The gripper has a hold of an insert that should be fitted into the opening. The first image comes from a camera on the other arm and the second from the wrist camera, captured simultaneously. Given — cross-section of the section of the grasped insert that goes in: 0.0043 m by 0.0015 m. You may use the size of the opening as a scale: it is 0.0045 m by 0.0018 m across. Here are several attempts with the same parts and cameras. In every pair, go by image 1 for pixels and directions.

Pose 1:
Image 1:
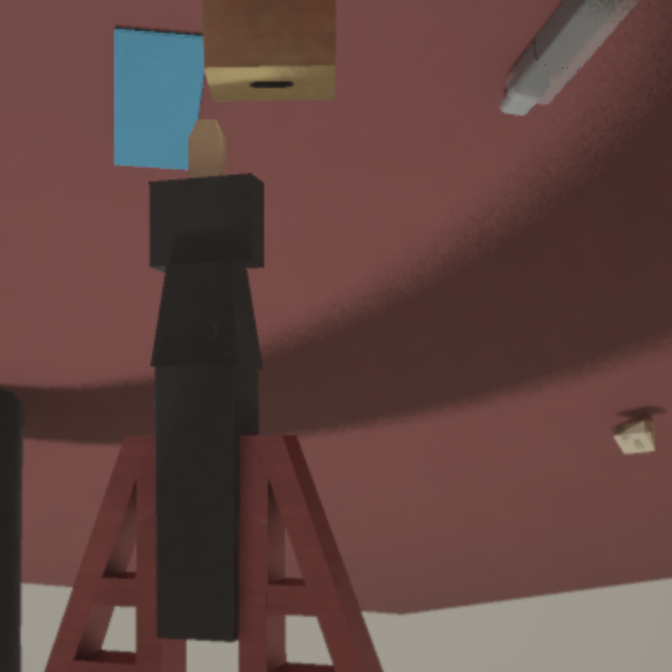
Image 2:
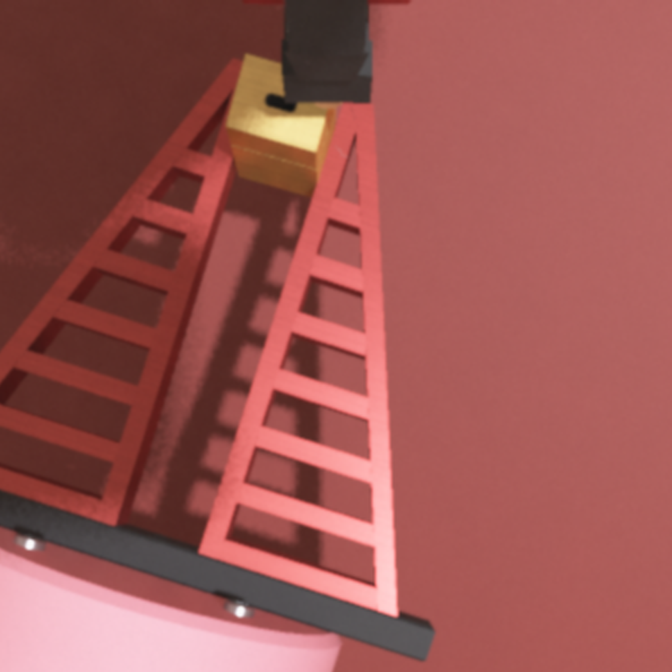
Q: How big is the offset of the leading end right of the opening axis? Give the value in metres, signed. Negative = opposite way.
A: -0.0073
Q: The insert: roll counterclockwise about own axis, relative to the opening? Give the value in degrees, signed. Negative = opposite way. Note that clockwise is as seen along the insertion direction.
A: 16
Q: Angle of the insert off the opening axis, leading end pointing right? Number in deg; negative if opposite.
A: 0
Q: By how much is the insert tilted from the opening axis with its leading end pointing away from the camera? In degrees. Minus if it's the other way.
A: 0
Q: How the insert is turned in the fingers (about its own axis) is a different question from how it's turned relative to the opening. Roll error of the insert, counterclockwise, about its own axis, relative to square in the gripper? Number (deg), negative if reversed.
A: 0
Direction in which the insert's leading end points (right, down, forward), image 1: [0.00, -1.00, -0.05]
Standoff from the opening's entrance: 0.0038 m

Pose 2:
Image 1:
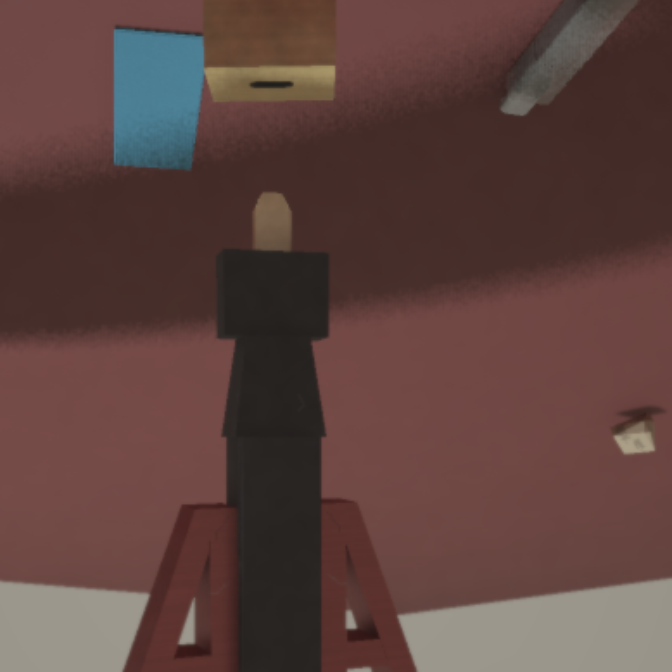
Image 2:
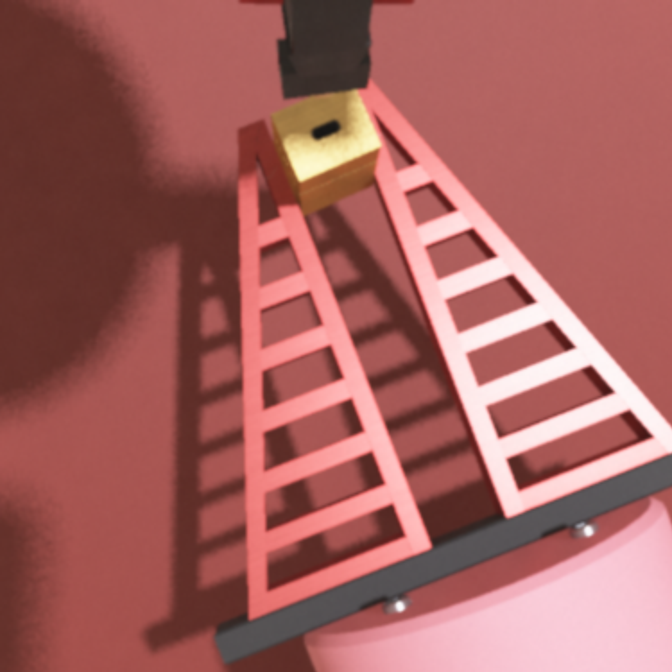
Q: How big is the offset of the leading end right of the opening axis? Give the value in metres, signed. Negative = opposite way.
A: 0.0000
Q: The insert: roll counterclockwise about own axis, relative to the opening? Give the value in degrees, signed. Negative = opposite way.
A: -16
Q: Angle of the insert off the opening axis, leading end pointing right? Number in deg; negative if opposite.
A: 0
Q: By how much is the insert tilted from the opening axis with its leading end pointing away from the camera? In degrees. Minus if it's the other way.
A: 0
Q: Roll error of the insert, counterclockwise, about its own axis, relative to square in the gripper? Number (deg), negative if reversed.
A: 8
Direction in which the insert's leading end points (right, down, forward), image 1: [0.00, -1.00, -0.05]
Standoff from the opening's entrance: 0.0116 m

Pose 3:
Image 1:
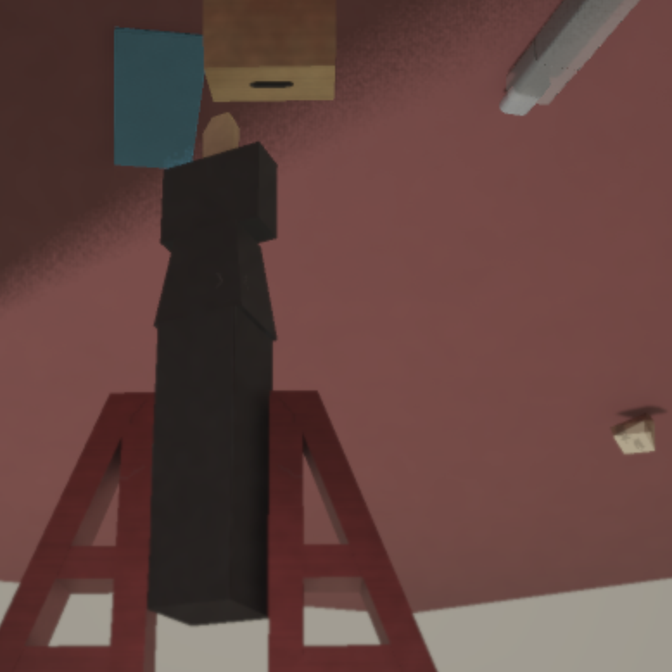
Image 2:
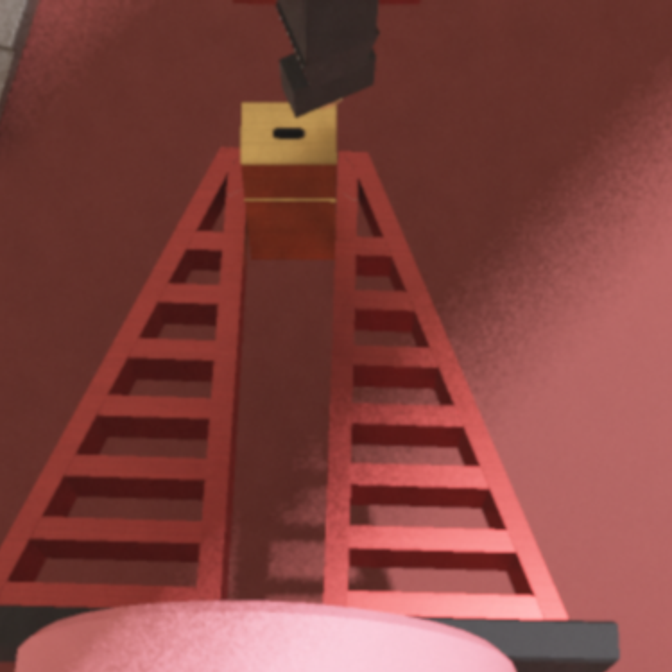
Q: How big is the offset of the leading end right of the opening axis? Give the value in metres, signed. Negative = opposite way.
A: -0.0057
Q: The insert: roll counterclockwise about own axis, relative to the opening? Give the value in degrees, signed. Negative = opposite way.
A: 23
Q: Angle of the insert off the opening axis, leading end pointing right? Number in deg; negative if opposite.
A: 1
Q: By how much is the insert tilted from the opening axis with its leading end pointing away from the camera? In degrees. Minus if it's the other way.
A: 22
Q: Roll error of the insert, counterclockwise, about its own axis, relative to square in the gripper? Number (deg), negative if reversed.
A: 23
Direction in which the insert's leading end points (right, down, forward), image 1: [0.00, -0.95, 0.32]
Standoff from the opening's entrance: 0.0026 m

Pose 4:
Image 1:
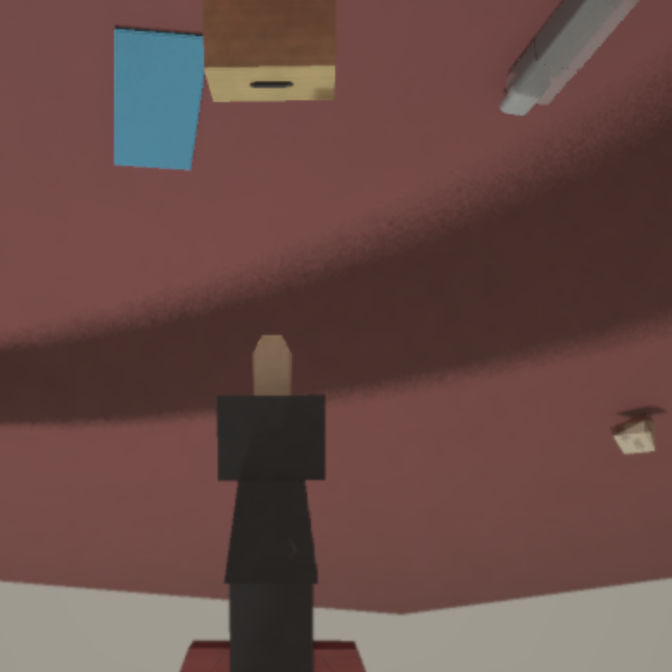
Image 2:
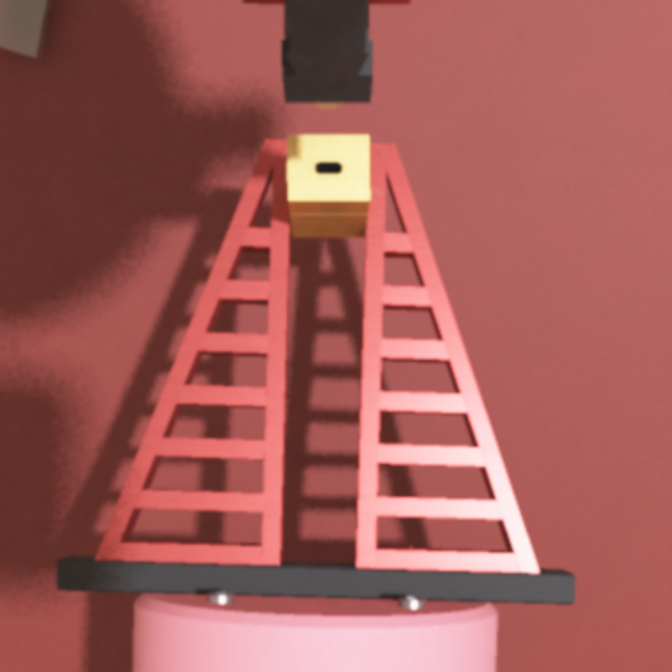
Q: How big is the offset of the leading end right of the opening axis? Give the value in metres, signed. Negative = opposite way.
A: 0.0000
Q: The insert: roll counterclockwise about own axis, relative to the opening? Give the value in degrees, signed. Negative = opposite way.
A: 0
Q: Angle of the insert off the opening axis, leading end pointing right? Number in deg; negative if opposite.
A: 0
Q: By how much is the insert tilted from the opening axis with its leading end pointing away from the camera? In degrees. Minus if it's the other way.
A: 0
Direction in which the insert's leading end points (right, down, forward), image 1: [0.00, -1.00, -0.05]
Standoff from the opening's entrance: 0.0278 m

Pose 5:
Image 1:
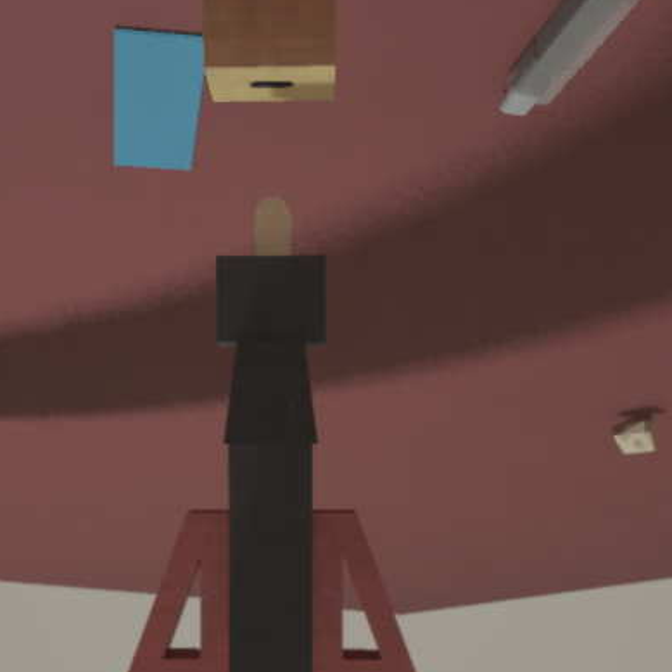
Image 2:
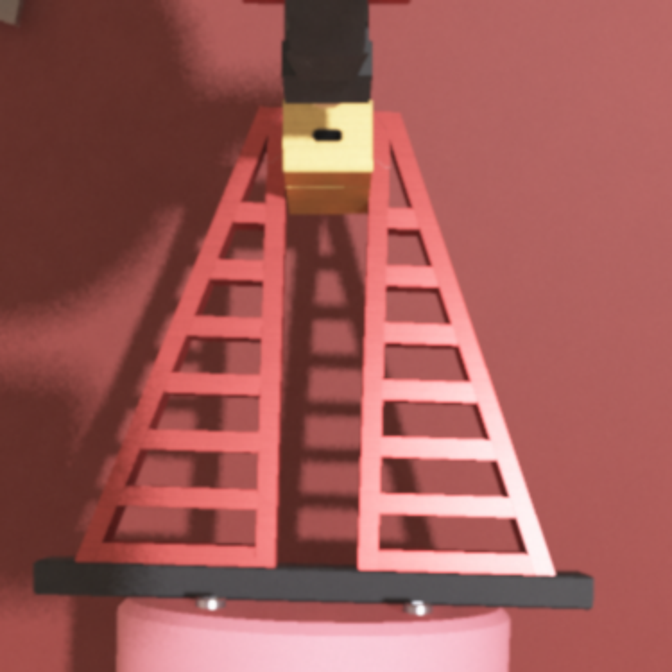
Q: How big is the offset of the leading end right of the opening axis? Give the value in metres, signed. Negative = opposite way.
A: 0.0000
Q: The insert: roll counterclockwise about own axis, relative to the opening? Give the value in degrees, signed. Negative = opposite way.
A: 0
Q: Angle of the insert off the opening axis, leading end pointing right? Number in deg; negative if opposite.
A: 0
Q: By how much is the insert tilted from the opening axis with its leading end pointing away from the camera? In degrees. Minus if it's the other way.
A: 0
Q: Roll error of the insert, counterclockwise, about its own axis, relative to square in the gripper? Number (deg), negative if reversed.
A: 0
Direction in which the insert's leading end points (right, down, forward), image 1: [0.00, -1.00, -0.05]
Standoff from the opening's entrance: 0.0125 m

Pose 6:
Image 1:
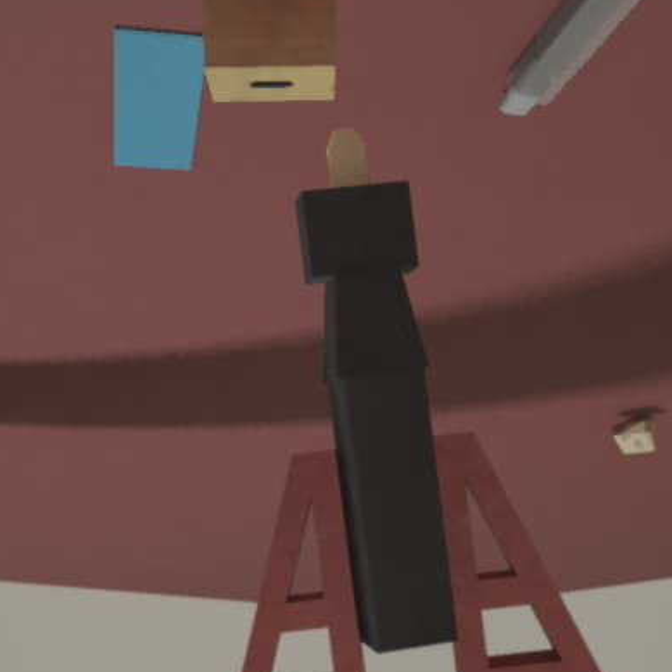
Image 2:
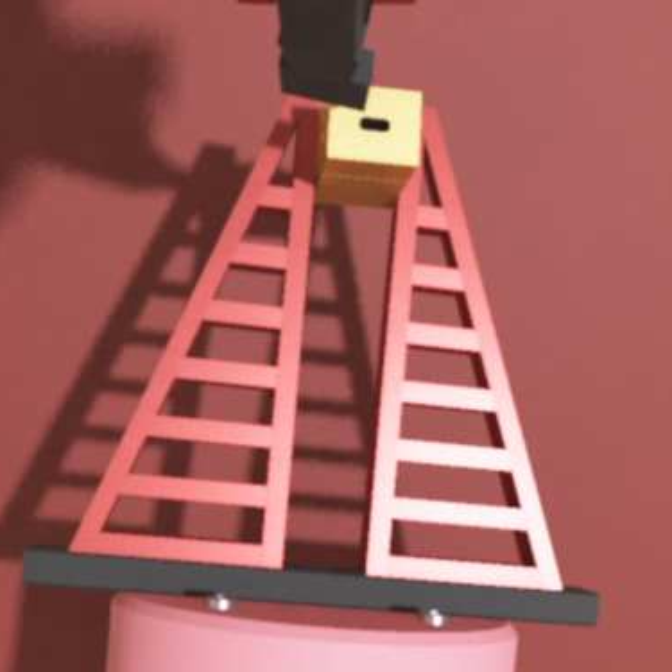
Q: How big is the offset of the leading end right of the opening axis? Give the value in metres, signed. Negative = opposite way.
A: 0.0080
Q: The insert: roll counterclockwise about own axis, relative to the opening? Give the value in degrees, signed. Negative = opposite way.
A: -10
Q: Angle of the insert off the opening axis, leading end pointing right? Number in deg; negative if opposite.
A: -7
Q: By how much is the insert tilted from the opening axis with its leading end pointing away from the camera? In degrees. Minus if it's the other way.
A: 0
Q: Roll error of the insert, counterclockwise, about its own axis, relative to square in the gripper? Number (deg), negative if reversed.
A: -13
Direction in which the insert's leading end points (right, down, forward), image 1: [-0.13, -0.99, -0.04]
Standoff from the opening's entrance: 0.0050 m
